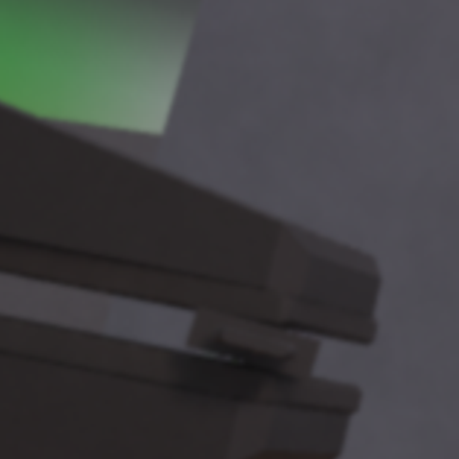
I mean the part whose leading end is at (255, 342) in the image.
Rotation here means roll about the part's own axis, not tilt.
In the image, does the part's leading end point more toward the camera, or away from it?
toward
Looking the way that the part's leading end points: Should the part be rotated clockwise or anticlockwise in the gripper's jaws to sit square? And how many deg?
clockwise, 4°
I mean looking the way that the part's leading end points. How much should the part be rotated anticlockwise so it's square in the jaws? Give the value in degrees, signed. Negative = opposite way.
-4
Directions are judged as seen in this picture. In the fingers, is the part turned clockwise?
yes
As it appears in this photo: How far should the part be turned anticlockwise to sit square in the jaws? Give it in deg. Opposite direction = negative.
4
